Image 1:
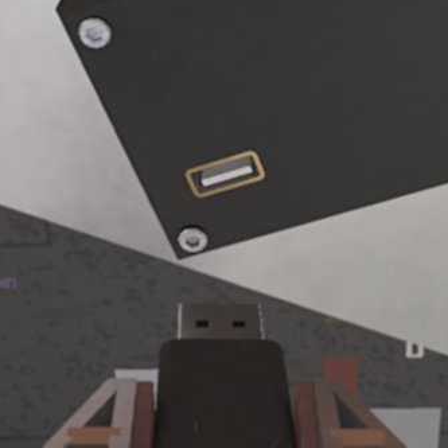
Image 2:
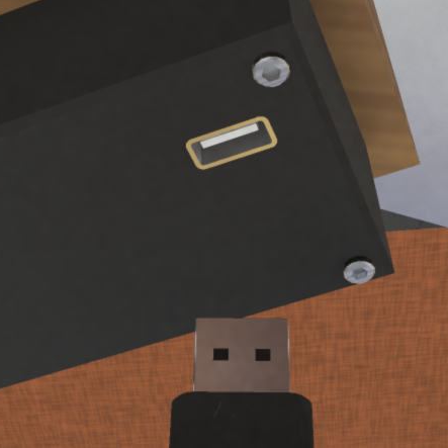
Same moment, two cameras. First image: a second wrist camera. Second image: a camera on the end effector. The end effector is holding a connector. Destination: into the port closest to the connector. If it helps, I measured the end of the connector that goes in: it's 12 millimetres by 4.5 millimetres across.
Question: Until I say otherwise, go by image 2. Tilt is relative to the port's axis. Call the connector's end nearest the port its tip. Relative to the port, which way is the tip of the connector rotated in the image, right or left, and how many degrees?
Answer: Right, 3 degrees
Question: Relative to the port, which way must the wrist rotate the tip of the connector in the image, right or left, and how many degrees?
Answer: Left, 3 degrees
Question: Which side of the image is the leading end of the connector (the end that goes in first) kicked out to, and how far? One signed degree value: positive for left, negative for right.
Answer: -3°
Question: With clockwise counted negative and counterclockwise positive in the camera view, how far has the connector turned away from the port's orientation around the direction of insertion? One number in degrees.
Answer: -21°
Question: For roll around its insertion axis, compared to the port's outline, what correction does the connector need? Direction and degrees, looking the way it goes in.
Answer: Counterclockwise 21°
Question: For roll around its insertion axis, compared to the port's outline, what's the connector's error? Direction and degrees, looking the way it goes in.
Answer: Clockwise 21°
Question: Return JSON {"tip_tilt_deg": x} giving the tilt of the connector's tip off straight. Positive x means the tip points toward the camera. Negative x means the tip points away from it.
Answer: {"tip_tilt_deg": 8}
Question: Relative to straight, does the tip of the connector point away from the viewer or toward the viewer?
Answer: toward
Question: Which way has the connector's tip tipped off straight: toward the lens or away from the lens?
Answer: Toward the lens, by 8°.
